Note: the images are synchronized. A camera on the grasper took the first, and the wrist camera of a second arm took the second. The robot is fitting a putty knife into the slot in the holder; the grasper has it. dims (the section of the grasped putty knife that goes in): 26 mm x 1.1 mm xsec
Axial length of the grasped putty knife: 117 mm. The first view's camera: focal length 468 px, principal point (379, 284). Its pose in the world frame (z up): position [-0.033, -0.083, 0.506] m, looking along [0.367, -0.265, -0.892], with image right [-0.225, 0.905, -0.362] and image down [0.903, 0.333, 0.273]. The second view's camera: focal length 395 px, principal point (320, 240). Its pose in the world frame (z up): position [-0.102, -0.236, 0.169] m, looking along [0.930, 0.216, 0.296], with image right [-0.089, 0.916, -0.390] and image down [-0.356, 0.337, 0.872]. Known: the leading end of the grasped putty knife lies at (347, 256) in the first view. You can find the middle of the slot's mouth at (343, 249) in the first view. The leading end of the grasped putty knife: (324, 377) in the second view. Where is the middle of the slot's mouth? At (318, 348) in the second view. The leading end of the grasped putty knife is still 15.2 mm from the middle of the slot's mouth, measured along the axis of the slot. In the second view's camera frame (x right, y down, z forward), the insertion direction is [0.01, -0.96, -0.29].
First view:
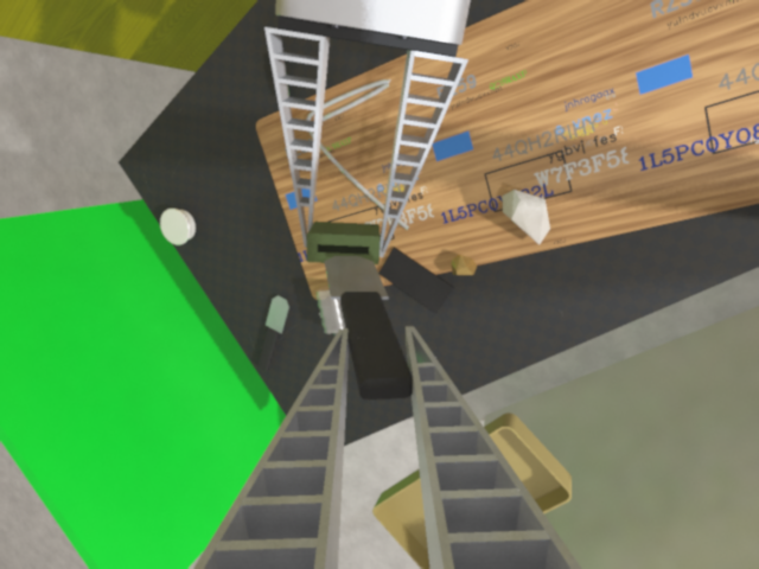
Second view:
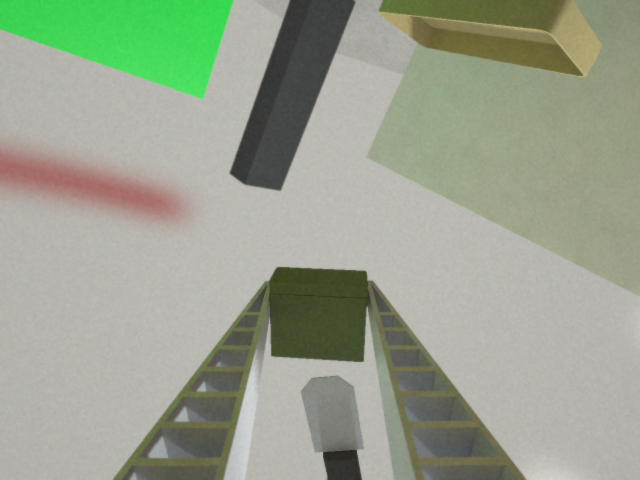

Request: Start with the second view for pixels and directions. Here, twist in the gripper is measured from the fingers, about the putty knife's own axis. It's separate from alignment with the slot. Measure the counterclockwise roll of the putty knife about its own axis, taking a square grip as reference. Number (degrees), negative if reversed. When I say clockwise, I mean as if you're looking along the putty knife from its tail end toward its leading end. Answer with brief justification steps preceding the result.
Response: Across its leading end, its midline runs from (311, 378) to (338, 375)
Square in the fingers, that would run from (311, 377) to (338, 377)
So it's rolled about 6° clockwise
Answer: -6
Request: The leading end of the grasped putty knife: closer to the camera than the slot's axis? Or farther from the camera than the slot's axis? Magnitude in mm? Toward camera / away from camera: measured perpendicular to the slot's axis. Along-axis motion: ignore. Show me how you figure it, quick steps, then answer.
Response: The second view: leading end at (324, 377), slot at (318, 348)
The first view: leading end at (347, 256), slot at (343, 249)
Let g be the gap along the axis, d the offset away from the second view's camera, and s the offset to the right in the second view
s ≈ 3.2 mm
In the second view it looks 13.0 mm out along the axis: 0.84 g - 0.54 d + 0.01 s = 13.0
In the first view it looks 3.2 mm out along the axis: 0.25 g + 0.96 d - 0.12 s = 3.2
Solving: g = 15.3 mm, d = -0.2 mm
Answer: closer, 0.2 mm
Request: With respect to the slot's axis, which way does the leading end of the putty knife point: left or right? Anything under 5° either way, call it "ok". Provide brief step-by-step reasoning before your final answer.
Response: Leading end at (324, 377)
50 mm back along its center line: (339, 450)
If it were straight, that would be at (323, 459)
The difference has a component of 16.4 px right
At about 1.92 px/mm, that's 16.4 / 1.92 = 8.5 mm
Its tail end leans asin(8.5 / 50) = 10° that way, so its leading end points left
Answer: left
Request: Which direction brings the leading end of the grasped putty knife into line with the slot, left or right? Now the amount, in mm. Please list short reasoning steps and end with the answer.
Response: Leading end at (324, 377), slot at (318, 348)
Gap along the axis ≈ 15.2 mm
Pushed straight in, it lands at (325, 349)
Its miss has a component of 6.8 px right
Scale that way ≈ 2.14 px/mm
Offset = 6.8 / 2.14 = 3.2 mm
Answer: left, 3.2 mm
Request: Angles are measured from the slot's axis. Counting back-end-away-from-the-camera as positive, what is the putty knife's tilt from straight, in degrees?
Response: 6 degrees
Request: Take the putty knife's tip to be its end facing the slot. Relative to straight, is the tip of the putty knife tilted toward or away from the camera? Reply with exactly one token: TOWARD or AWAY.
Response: TOWARD
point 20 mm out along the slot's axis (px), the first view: (341, 258)
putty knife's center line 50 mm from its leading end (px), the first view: (360, 298)
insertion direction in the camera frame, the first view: [-0.02, -0.32, 0.95]
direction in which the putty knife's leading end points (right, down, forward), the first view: [-0.17, -0.43, 0.89]
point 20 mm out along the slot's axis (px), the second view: (317, 385)
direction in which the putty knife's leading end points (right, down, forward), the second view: [-0.16, -0.91, -0.39]
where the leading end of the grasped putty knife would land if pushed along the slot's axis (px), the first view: (348, 249)
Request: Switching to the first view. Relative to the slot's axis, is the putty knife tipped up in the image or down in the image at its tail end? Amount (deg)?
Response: down, 7°
